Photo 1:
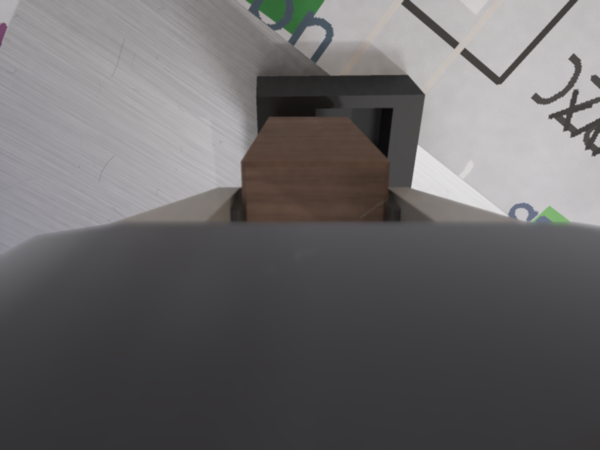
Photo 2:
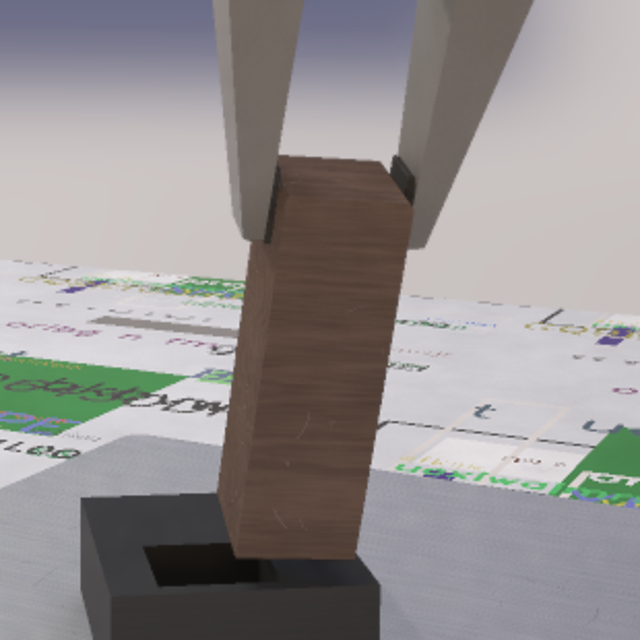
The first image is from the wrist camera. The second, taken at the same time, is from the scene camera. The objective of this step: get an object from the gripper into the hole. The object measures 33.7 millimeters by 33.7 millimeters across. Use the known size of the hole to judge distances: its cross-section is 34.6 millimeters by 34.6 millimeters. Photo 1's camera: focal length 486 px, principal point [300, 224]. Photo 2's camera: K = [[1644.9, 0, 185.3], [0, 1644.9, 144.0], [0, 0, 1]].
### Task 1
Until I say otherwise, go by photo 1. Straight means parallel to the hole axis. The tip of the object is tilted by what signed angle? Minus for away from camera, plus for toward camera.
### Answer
-16°
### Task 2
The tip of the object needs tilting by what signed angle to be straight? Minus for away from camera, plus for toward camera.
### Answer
+16°
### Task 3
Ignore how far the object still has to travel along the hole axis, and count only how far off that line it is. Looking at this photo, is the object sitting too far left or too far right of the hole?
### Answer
It's sitting too far left.
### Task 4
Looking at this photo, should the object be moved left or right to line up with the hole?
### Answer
It should be moved right.
